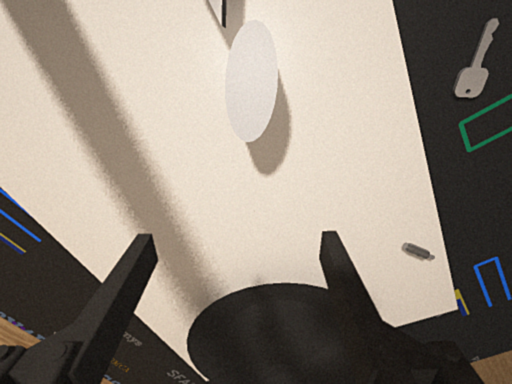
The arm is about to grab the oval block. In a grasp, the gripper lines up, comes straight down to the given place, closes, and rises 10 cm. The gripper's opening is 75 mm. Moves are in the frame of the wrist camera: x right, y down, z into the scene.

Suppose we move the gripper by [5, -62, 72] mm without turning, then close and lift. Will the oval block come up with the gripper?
No.
